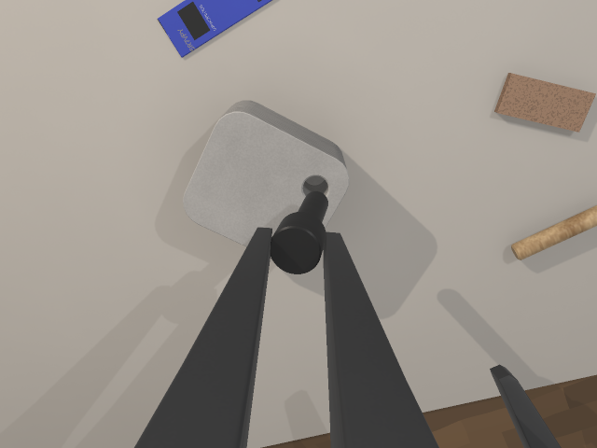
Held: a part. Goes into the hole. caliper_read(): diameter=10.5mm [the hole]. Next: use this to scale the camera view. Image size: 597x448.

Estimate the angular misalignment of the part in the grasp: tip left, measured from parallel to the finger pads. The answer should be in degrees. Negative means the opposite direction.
-10

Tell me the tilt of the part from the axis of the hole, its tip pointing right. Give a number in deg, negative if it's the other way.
9

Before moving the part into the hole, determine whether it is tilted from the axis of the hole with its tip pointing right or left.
right

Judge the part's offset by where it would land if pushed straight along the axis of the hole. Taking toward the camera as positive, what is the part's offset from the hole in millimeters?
-1.2 mm

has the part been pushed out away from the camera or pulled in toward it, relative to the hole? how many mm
pushed out away from the camera, 1.2 mm
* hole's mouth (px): (315, 188)
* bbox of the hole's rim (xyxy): [302, 176, 328, 200]
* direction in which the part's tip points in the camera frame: [0.17, -0.35, 0.92]
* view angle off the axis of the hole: 18 degrees
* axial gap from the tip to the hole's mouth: 14.0 mm
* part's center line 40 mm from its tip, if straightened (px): (319, 247)
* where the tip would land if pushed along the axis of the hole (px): (315, 191)
